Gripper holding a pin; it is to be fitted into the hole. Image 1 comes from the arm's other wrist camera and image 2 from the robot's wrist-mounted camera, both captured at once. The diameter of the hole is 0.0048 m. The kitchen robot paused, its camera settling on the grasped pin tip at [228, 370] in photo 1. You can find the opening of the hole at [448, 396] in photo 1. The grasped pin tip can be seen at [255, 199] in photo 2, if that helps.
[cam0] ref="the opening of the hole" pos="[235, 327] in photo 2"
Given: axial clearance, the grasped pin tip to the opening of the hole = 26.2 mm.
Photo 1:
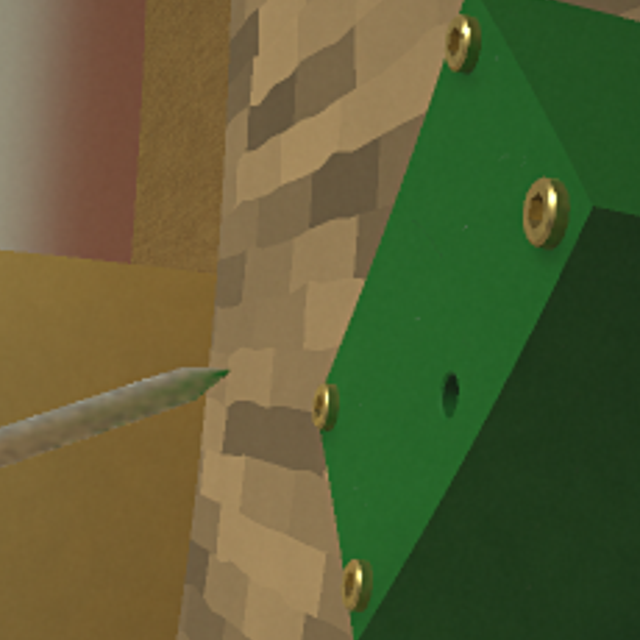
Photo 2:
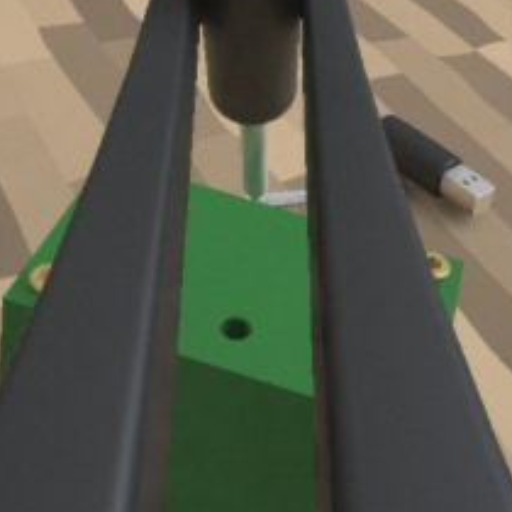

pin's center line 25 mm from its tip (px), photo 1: [31, 437]
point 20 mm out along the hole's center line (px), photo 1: [282, 373]
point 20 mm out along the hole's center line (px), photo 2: [251, 230]
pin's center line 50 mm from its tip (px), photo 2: [251, 30]
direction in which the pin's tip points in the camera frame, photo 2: [0.00, 0.55, 0.83]
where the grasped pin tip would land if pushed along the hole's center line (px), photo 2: [233, 329]
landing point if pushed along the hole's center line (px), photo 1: [448, 399]

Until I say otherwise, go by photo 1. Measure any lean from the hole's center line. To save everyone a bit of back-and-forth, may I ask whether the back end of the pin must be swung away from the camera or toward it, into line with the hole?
Away

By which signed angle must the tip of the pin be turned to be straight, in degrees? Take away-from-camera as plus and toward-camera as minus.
-24°

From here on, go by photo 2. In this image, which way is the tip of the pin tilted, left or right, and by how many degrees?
Right, 4 degrees

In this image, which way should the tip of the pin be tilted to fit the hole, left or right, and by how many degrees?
Left, 4 degrees
